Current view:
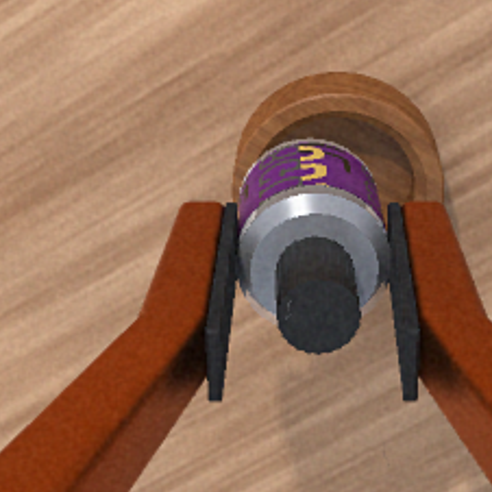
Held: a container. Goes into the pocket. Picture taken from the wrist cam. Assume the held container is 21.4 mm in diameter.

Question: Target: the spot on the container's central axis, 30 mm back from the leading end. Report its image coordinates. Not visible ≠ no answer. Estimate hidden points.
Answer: (316, 294)
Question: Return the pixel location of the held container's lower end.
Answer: (307, 198)
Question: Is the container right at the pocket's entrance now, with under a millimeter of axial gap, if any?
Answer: No
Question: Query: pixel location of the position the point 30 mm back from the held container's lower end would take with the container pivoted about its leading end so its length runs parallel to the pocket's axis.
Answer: (307, 298)
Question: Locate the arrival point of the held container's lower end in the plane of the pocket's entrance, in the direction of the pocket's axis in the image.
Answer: (308, 171)
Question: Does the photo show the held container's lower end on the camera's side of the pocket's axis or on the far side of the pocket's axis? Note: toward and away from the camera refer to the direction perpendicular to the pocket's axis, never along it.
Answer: Camera's side
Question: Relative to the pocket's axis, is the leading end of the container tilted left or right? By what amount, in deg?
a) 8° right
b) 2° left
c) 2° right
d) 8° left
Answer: b
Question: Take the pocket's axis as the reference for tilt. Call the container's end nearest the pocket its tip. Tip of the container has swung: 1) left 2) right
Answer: 1
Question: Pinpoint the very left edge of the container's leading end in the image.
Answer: (251, 200)
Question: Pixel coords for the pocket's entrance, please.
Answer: (338, 193)
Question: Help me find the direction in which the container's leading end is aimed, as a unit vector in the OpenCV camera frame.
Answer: [-0.04, -0.32, 0.95]
